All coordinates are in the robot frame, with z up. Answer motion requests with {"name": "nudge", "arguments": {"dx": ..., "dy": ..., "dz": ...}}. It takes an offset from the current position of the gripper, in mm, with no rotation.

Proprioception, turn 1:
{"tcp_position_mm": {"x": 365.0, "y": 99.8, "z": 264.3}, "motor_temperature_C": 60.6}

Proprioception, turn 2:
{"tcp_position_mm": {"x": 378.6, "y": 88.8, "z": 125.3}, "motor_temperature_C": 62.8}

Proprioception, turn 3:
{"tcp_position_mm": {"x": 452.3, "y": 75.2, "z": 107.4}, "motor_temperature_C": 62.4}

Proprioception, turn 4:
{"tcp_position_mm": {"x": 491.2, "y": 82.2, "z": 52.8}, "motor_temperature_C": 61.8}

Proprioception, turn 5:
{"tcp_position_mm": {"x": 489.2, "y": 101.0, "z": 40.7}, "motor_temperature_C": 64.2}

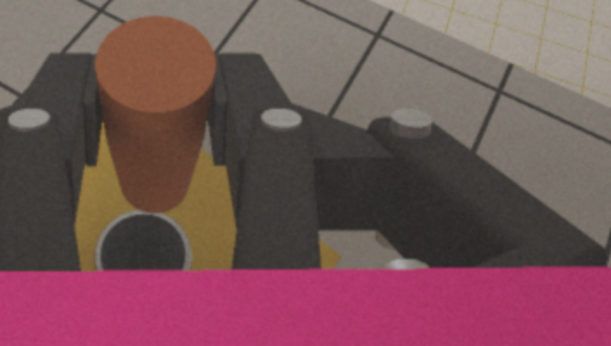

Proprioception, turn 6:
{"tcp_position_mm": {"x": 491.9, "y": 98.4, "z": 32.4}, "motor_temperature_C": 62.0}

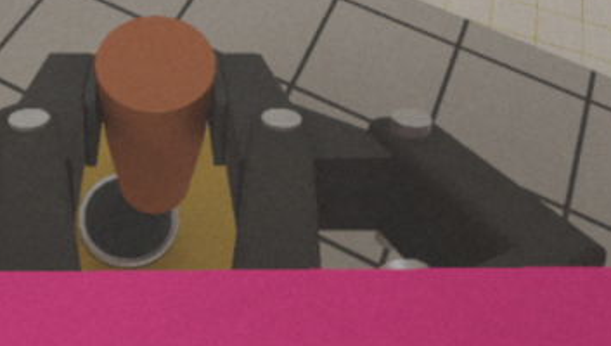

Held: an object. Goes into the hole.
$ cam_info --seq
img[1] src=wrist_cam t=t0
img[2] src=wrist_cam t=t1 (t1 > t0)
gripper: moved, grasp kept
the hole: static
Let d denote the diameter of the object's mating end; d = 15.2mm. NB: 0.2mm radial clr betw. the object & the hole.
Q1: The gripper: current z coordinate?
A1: 32.4

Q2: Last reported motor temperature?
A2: 62.0 C

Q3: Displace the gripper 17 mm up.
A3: {"name": "nudge", "arguments": {"dx": 0.0, "dy": 0.0, "dz": 17.0}}
